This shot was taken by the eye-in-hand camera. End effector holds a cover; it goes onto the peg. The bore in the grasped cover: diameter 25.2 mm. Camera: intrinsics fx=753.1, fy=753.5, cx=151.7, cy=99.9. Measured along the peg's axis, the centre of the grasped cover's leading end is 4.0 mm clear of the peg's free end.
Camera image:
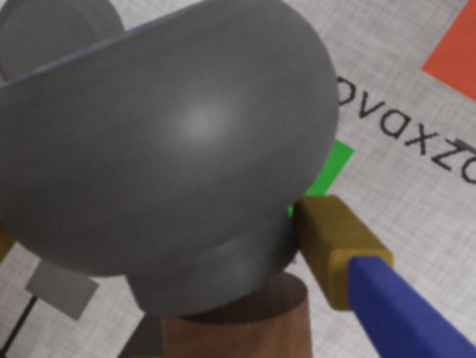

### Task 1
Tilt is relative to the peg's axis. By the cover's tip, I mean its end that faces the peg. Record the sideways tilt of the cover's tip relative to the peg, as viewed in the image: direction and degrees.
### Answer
Right, 16°
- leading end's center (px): (217, 270)
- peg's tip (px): (232, 292)
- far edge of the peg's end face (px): (229, 265)
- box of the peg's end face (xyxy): [159, 265, 308, 324]
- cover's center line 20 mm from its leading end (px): (171, 157)
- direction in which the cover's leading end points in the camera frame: [0.38, 0.92, 0.12]
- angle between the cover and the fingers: 88 degrees
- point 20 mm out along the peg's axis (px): (222, 172)
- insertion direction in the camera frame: [0.10, 0.99, 0.13]
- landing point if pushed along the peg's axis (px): (219, 294)
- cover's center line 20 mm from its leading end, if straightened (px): (206, 149)
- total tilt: 16 degrees
